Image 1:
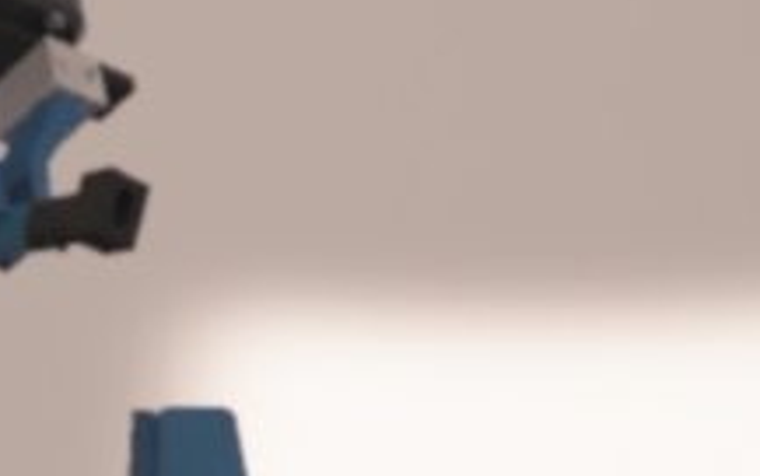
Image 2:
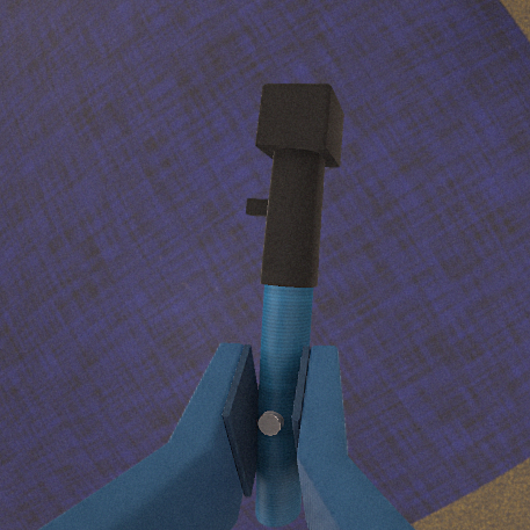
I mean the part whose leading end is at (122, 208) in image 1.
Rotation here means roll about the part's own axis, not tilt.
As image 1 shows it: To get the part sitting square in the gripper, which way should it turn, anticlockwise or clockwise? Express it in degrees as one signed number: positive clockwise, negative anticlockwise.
-6.6
